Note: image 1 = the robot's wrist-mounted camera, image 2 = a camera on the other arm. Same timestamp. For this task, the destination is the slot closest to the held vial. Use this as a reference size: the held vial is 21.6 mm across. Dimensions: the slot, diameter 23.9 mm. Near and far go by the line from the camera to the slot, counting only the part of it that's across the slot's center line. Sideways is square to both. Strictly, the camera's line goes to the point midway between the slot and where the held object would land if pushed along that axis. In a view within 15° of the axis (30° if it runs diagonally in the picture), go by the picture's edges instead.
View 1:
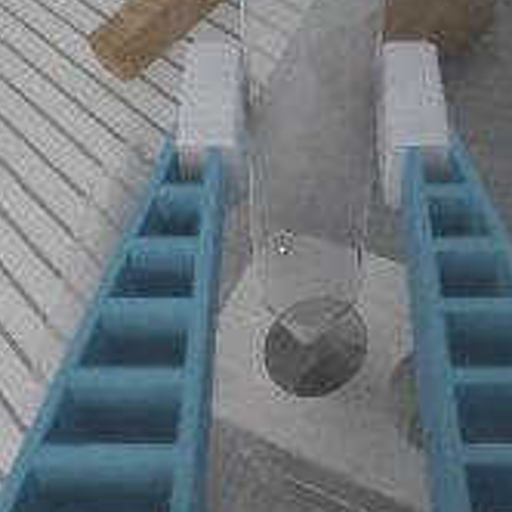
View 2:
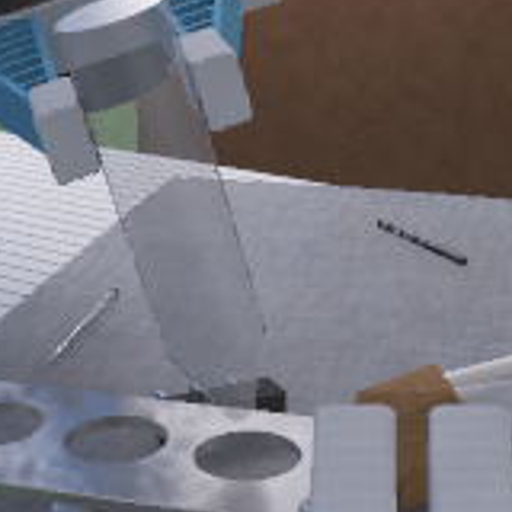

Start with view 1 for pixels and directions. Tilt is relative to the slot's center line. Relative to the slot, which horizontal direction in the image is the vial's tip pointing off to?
Left

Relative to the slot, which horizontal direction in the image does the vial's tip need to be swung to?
Right
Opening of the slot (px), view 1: (315, 345)
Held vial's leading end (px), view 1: (307, 332)
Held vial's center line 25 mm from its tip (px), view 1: (308, 261)
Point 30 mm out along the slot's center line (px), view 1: (276, 274)
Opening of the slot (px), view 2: (247, 454)
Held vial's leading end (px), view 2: (241, 413)
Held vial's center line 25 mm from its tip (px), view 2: (208, 315)
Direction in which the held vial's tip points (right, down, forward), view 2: [0.21, 0.80, 0.56]
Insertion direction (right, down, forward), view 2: [-0.03, 0.89, 0.45]
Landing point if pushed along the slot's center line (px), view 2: (242, 451)
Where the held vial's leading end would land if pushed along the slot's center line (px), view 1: (318, 352)

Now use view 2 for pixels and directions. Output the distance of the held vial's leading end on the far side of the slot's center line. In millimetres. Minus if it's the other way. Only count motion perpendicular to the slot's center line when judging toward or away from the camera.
1.6

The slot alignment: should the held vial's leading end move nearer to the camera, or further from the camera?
Nearer

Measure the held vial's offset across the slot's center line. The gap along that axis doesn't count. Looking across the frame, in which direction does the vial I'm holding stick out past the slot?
To the left.
